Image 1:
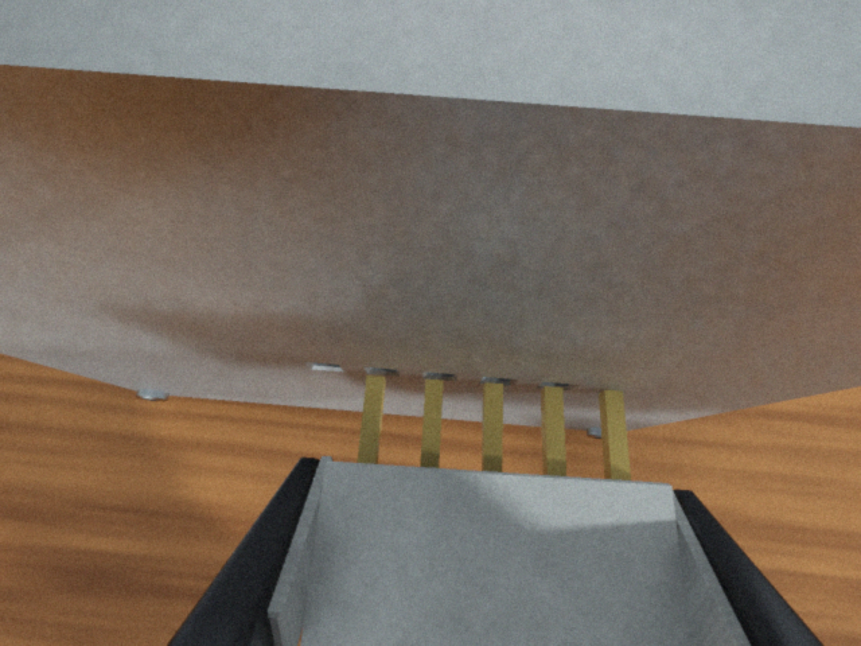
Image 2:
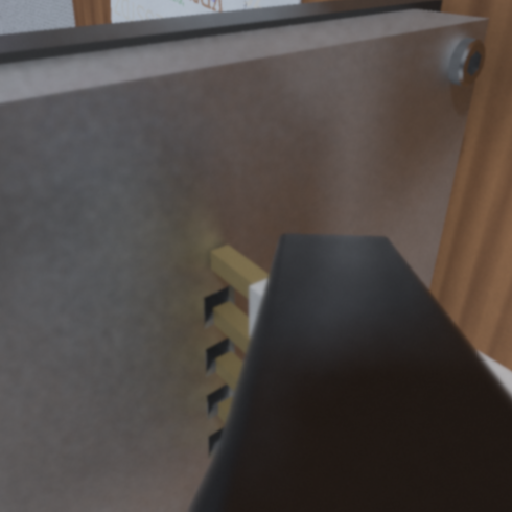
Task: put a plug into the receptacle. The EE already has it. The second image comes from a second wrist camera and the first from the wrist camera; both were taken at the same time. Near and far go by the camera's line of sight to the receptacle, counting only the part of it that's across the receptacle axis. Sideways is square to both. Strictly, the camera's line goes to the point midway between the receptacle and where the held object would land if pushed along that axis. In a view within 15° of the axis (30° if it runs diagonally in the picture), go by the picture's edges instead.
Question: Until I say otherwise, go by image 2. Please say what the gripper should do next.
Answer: Swing the plug's rear end 3° toward the top of the picture and 3° away from the viewer, pivoting on its leading end. Move the plug 3.9 mm toward the bottom of the picture and 6.1 mm away from the viewer. Then guide it straight in.
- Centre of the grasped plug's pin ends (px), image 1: (492, 385)
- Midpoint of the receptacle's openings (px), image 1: (440, 376)
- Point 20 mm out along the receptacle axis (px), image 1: (428, 534)
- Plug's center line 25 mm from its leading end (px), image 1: (490, 592)
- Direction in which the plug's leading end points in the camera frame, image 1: [0.06, -0.93, 0.36]
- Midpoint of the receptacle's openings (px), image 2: (220, 399)
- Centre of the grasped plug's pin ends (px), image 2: (223, 361)
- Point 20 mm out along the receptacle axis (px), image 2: (330, 505)
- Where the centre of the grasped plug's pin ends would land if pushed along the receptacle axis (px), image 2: (221, 359)
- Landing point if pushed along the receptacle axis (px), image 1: (492, 381)
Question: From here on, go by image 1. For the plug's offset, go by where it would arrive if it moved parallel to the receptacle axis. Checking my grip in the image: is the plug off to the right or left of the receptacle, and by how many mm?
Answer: Right, 7.2 mm
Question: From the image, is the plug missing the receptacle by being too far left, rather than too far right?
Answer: No
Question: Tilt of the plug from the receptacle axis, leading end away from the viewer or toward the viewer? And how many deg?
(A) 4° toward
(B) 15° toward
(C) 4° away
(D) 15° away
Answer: C
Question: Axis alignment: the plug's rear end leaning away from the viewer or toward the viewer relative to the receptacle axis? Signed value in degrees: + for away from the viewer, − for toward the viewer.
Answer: -4
